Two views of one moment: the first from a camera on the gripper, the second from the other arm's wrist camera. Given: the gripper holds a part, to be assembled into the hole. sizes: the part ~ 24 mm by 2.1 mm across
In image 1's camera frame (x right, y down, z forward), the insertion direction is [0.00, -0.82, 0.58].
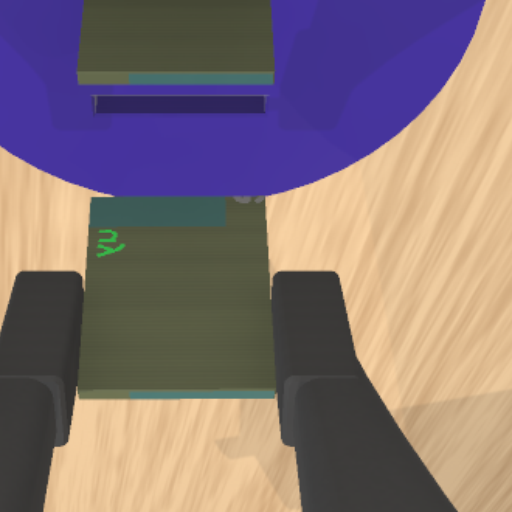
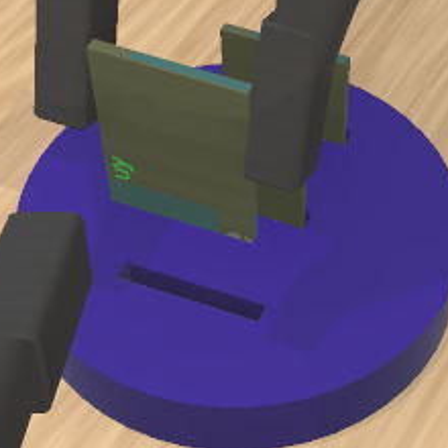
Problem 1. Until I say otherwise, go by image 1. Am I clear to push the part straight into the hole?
Yes. It's lined up and straight, so push it straight in.
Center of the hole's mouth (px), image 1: (180, 106)
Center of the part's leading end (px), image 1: (178, 200)
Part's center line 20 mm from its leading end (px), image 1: (177, 316)
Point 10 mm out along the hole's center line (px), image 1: (179, 154)
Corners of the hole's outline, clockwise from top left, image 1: (93, 97), (266, 97), (265, 115), (95, 115)
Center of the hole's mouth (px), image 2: (192, 290)
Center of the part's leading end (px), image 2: (184, 217)
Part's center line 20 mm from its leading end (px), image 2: (175, 127)
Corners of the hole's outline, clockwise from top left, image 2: (128, 261), (265, 304), (258, 320), (119, 276)
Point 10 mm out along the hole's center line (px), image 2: (188, 253)
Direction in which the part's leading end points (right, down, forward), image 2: [-0.05, 0.59, 0.80]
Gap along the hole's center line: 19 mm
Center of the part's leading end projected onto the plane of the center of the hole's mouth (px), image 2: (191, 290)
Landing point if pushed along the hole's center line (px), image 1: (179, 106)

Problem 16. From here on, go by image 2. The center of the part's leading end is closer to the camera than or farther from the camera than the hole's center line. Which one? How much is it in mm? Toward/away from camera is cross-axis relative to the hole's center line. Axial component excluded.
0 mm
